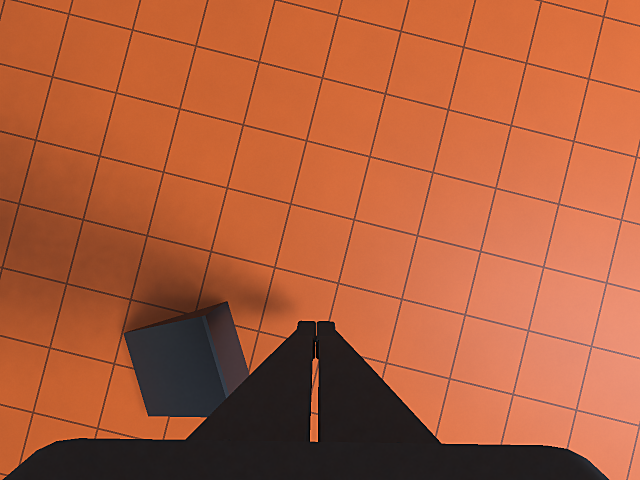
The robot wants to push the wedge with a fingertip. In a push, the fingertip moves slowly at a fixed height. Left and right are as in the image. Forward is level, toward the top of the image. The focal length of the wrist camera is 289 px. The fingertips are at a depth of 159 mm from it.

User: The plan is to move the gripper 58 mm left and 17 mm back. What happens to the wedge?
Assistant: It slides along with almost no turn.

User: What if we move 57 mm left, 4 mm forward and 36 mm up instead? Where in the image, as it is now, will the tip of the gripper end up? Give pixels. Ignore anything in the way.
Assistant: [182, 347]

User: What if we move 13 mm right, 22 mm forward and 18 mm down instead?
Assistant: [337, 285]
